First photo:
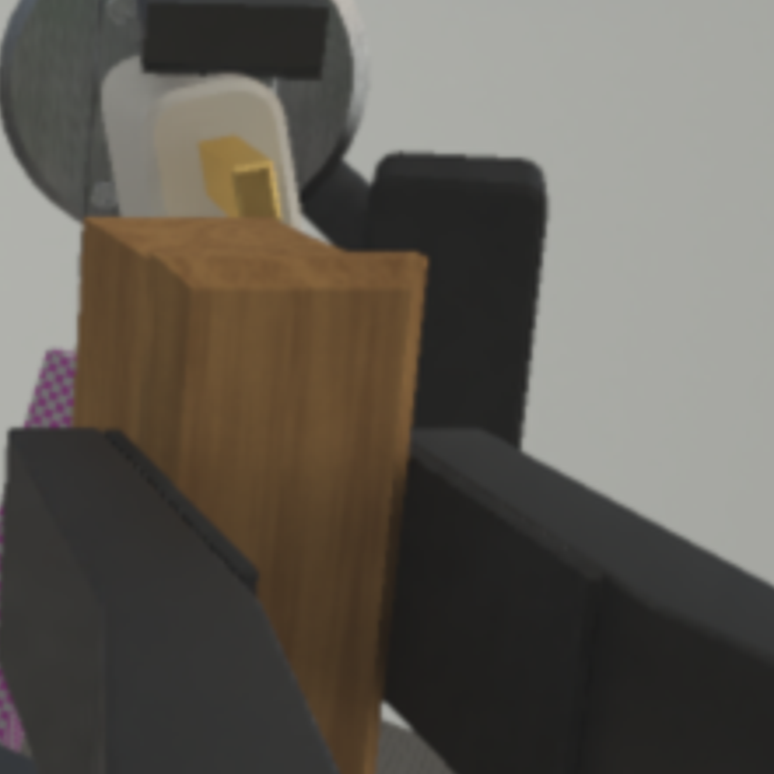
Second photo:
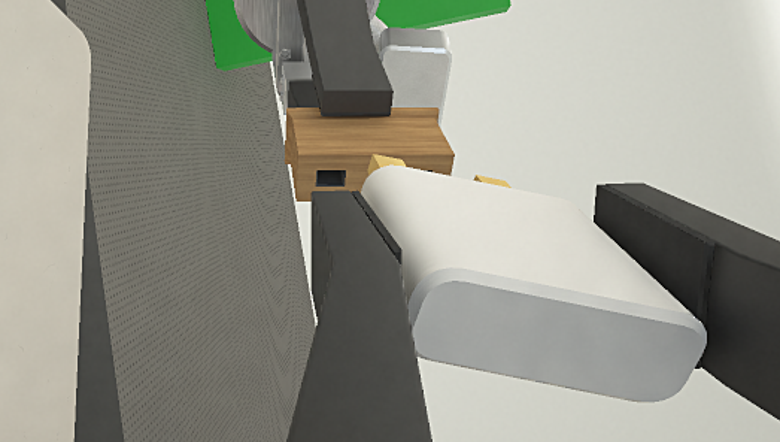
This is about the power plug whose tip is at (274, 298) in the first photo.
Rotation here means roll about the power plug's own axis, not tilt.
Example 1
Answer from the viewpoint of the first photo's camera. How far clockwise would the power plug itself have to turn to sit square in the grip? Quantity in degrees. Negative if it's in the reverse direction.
13.3
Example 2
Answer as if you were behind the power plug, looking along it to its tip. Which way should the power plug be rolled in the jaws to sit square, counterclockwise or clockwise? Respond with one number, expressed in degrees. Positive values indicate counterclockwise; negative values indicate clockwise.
13.3
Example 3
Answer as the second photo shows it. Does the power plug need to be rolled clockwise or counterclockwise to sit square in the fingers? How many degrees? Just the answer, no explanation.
counterclockwise, 13.3 degrees
